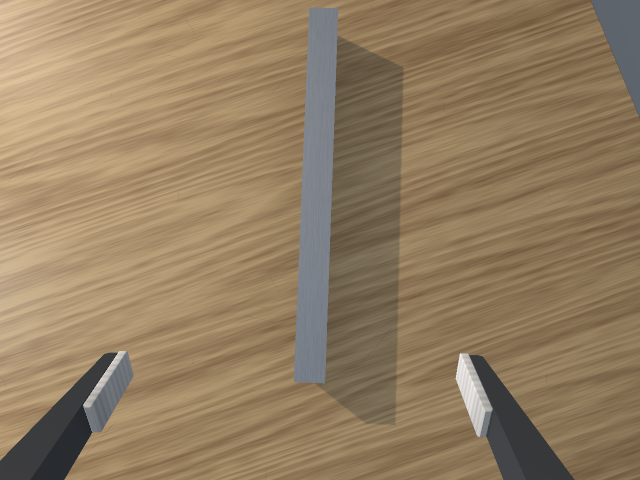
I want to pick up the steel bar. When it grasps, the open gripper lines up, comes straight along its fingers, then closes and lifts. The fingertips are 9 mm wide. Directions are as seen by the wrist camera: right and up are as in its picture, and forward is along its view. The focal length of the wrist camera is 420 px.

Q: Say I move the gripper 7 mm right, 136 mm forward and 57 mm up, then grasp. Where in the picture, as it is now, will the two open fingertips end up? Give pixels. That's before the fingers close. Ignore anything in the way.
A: (243, 204) and (395, 204)

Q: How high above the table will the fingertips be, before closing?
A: 28 mm

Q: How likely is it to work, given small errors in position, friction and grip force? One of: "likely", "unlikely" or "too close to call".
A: too close to call
